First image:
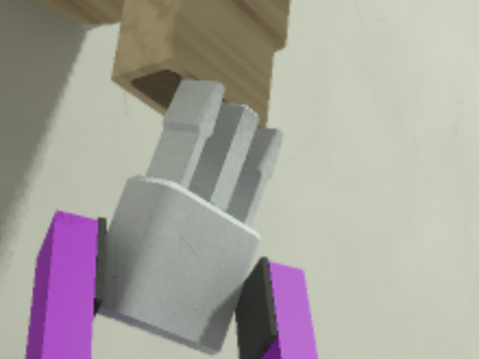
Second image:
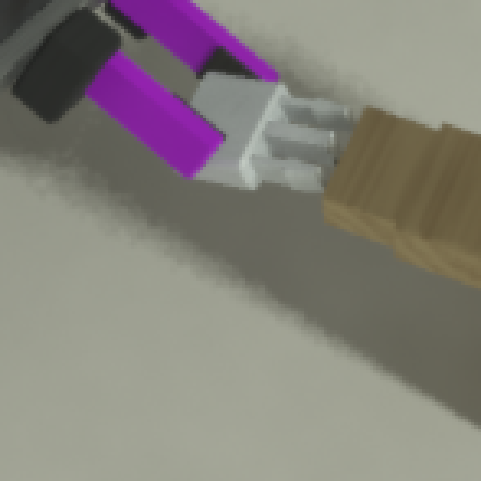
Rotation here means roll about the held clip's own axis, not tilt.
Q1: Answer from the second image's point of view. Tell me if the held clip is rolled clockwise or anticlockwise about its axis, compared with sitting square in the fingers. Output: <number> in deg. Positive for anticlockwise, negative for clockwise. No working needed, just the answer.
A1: 30
